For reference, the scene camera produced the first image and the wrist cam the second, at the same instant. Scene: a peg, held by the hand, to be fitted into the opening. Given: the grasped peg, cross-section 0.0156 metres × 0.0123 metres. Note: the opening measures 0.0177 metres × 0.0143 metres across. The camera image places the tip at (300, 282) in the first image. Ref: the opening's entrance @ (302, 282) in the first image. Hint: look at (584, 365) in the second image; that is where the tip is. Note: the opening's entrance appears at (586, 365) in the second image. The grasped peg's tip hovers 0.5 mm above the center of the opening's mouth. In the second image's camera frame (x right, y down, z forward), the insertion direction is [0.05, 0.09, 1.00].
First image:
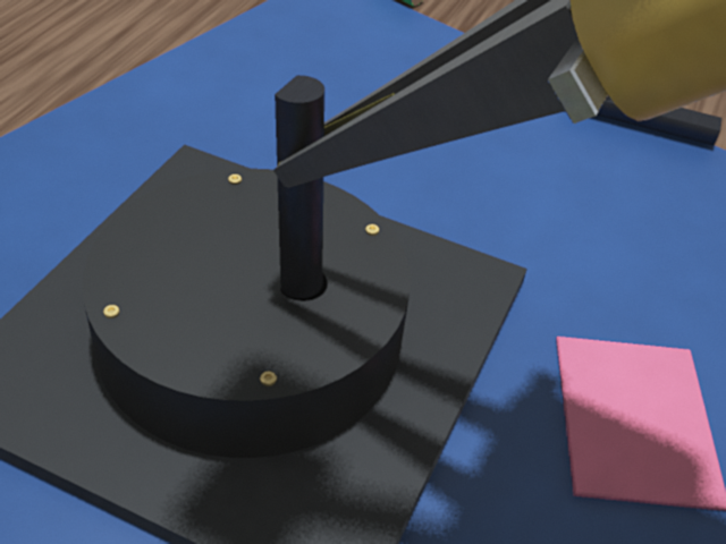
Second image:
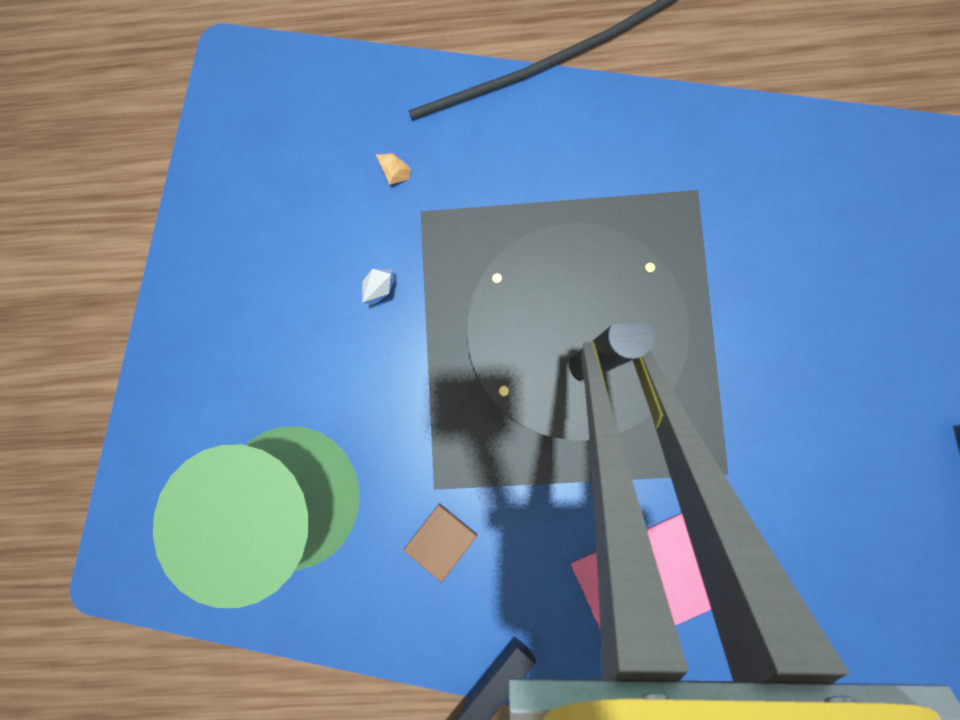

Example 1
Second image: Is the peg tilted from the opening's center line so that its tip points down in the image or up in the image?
Down
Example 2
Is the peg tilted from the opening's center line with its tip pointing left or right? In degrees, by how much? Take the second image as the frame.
Left, 1.3°
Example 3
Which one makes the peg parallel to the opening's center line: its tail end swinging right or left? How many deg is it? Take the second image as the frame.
Left, 1.3°
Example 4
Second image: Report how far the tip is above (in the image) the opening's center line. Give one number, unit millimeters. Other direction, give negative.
0
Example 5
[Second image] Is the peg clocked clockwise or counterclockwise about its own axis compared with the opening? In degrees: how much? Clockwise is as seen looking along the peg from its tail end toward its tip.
Clockwise, 2.6°
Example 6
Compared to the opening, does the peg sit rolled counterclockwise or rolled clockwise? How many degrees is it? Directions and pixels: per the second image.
Clockwise, 2.6°
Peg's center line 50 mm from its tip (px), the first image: (299, 169)
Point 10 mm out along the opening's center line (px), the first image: (303, 262)
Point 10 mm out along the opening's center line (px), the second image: (590, 364)
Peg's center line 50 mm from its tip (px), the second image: (609, 349)
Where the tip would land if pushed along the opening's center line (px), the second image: (584, 365)
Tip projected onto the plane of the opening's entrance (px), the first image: (300, 283)
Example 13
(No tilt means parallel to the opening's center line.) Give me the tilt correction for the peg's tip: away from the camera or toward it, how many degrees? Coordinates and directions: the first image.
Away from the camera, 2.6°
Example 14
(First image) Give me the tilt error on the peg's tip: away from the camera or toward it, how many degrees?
Toward the camera, 2.6°
